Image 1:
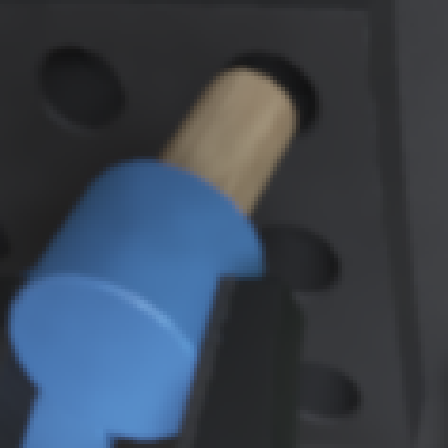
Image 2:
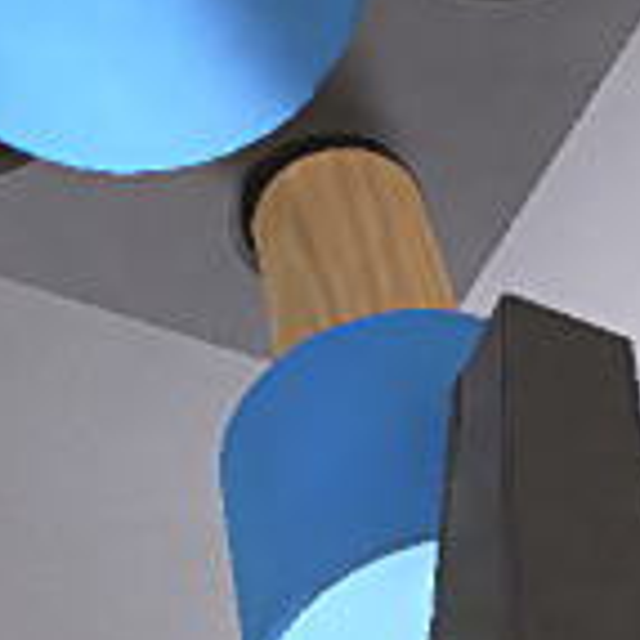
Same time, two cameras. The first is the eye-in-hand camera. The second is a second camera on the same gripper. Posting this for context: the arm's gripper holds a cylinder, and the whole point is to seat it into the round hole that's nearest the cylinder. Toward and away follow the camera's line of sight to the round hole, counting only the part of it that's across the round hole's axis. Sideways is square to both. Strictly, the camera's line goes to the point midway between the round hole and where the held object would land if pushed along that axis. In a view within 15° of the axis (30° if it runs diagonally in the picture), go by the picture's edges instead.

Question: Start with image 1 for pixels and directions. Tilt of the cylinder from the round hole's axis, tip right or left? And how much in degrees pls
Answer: right, 2 degrees
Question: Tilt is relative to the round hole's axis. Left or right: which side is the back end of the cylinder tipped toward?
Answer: Left
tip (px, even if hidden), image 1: (251, 108)
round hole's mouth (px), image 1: (266, 100)
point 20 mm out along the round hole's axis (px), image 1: (218, 192)
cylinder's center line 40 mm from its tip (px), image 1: (134, 308)
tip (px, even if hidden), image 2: (337, 214)
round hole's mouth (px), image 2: (327, 217)
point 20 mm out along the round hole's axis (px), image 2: (356, 373)
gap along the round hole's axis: 0.19 cm
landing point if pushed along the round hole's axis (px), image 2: (334, 201)
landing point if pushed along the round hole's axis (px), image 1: (256, 100)
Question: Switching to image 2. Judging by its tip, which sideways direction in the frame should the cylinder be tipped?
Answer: Right
